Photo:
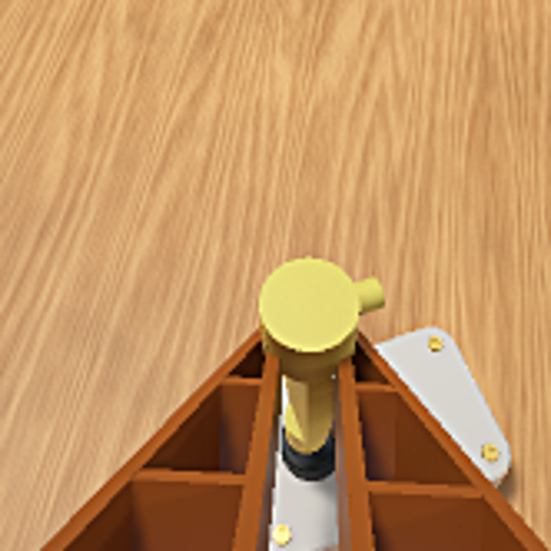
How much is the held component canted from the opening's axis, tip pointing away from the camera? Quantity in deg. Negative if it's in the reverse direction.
0
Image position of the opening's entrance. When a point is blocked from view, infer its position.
(311, 439)
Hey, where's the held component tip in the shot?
(306, 431)
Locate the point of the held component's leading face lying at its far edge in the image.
(306, 410)
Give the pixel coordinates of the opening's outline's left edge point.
(288, 438)
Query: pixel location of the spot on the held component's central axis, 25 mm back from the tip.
(307, 387)
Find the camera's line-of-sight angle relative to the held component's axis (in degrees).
19
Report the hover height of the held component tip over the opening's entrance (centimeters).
0.94
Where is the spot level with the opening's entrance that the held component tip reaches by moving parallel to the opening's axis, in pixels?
(305, 445)
